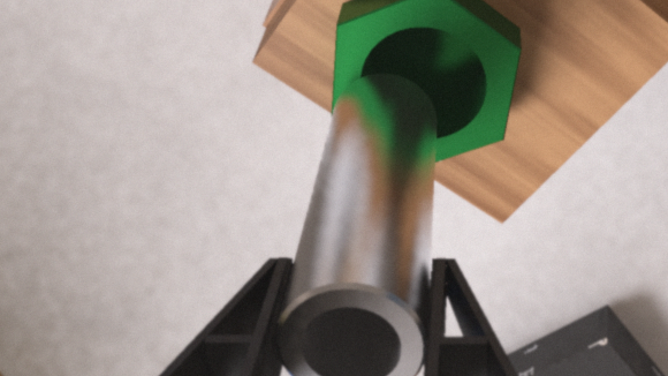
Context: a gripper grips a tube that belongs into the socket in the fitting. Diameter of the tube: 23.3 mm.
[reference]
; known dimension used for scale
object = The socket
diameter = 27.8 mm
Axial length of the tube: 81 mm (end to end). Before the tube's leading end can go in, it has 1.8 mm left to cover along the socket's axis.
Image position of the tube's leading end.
[384, 122]
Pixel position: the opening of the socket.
[423, 85]
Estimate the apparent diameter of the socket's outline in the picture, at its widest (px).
127 px
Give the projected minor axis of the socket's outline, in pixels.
111 px
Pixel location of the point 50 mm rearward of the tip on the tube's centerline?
[367, 240]
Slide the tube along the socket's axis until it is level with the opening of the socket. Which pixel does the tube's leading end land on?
[385, 118]
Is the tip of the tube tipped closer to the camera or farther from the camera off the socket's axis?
farther
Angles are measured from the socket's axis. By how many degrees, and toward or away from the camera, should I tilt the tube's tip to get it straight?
7 degrees, toward the camera.
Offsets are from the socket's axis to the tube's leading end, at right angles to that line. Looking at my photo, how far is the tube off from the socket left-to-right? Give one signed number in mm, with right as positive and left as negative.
-7.4 mm
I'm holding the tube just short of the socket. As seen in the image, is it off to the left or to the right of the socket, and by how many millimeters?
To the left, 7.4 mm
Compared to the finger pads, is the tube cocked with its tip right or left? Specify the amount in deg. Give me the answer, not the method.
left, 2°
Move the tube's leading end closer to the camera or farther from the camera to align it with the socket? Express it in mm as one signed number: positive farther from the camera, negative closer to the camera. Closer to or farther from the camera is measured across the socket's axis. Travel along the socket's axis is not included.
-9.7
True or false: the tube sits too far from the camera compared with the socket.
True
